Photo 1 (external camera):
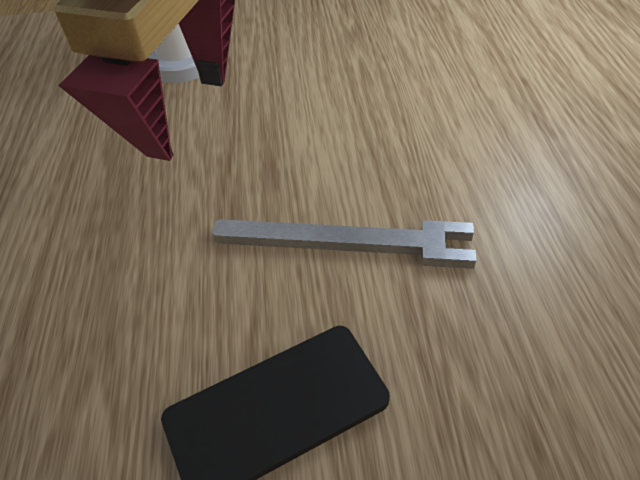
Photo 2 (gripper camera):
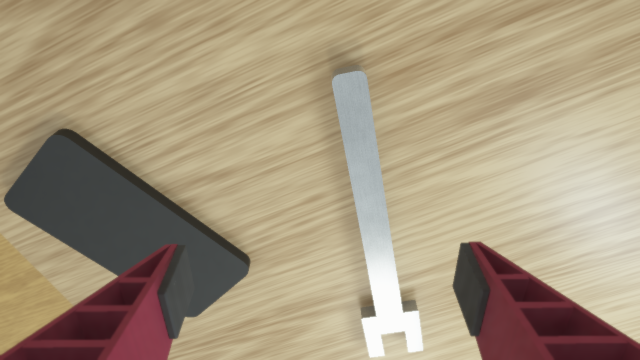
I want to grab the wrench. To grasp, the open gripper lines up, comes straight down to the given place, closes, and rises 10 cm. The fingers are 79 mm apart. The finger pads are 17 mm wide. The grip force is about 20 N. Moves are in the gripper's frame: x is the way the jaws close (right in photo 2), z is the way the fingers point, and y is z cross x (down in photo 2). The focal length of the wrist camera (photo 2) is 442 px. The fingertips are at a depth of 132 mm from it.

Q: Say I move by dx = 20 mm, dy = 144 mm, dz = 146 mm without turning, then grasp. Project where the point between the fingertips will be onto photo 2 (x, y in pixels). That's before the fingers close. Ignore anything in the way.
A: [349, 282]

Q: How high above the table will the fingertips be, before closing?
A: 6 mm

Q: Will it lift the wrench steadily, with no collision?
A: Yes
